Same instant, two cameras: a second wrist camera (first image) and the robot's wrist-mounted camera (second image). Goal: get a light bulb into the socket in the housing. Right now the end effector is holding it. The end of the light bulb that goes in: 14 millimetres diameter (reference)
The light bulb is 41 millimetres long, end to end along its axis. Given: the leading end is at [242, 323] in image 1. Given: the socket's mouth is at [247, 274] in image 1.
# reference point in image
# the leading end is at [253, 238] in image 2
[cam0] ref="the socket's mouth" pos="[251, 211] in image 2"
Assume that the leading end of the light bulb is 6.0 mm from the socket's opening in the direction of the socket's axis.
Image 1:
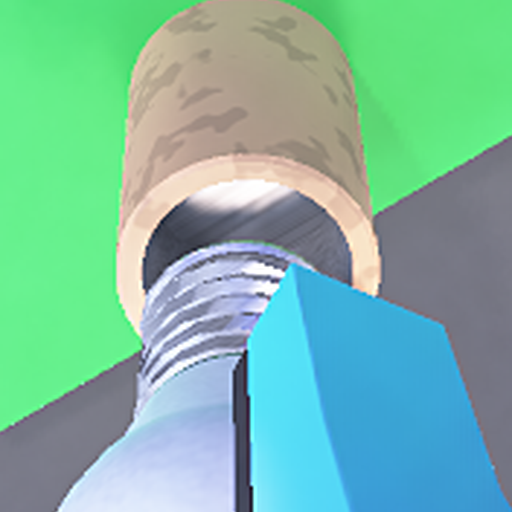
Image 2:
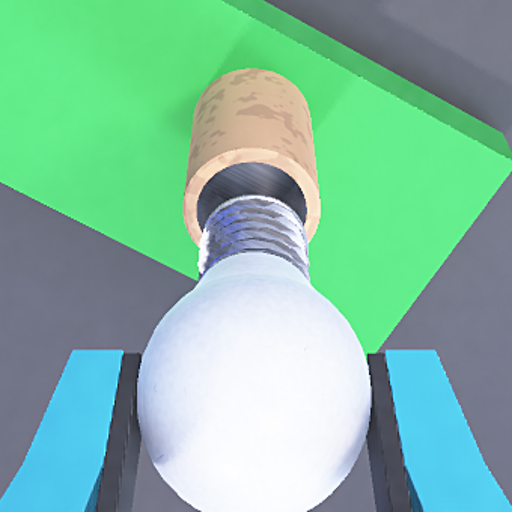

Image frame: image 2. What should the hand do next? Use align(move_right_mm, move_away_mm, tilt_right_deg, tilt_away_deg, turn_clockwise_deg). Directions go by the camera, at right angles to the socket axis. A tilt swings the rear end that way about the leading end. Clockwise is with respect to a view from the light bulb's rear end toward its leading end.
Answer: align(-0.3, -0.4, 0, 0, 0)
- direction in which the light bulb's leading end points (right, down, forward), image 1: [0.00, -0.32, 0.95]
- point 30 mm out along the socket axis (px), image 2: [251, 356]
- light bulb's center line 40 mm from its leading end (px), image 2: [253, 470]
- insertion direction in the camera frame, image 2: [0.00, -0.32, 0.95]
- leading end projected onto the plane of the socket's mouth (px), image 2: [253, 214]
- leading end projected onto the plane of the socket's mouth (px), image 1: [240, 275]
